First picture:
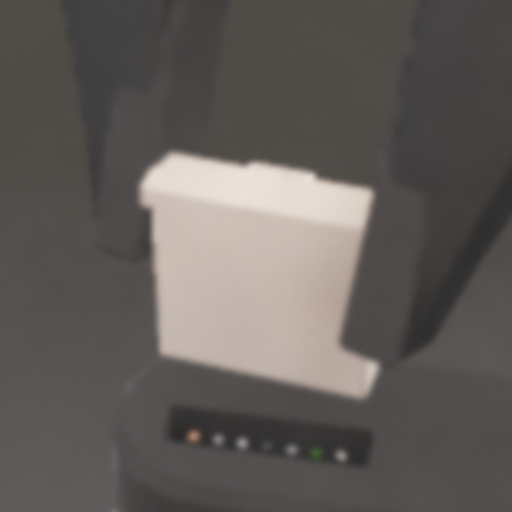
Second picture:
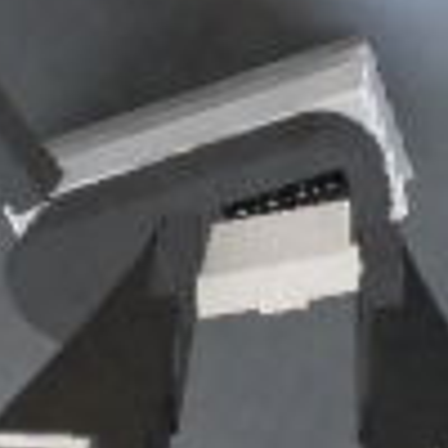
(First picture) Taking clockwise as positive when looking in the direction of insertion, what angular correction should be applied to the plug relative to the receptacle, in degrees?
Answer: -8°

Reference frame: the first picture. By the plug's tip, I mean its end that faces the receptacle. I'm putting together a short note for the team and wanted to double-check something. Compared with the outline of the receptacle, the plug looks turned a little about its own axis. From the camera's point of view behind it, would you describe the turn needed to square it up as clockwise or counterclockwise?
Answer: Counterclockwise

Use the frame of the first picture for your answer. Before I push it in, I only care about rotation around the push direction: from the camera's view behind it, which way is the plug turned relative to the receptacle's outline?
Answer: Clockwise

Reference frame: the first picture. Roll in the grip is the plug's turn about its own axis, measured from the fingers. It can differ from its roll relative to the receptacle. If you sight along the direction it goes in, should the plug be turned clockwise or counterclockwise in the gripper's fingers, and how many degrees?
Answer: Clockwise, 14 degrees
